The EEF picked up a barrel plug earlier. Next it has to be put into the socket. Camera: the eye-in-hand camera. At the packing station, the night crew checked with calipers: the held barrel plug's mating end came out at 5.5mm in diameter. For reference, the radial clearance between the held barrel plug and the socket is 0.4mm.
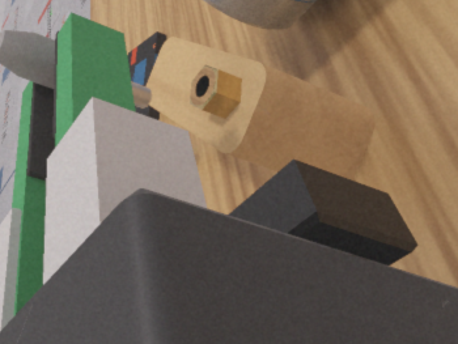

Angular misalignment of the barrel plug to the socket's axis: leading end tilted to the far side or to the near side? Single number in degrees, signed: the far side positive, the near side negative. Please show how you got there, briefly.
Leading end at [148, 99]
30 mm back along its center line: [41, 59]
If it were straight, that would be at [41, 59]
The difference has a component of 0.0 px to the near side
At about 1.01 px/mm, that's 0.0 / 1.01 = 0.0 mm
Its rear end leans asin(0.0 / 30) = 0° that way
Answer: 0
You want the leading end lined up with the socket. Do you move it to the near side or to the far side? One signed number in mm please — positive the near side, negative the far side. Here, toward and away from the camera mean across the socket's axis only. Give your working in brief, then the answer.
Leading end at [148, 99], socket at [202, 86]
Gap along the axis ≈ 14.6 mm
Pushed straight in, it lands at [195, 116]
Its miss has a component of 4.4 px to the near side
Scale that way ≈ 2.05 px/mm
Offset = 4.4 / 2.05 = 2.1 mm
Answer: -2.1
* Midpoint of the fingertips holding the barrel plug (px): [70, 59]
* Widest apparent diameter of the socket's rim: 23 px
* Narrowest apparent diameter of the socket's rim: 12 px
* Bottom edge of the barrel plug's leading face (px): [145, 106]
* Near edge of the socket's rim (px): [208, 88]
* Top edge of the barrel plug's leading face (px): [150, 92]
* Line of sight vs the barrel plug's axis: 64°
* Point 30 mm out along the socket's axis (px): [103, 48]
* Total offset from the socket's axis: 8.4 mm
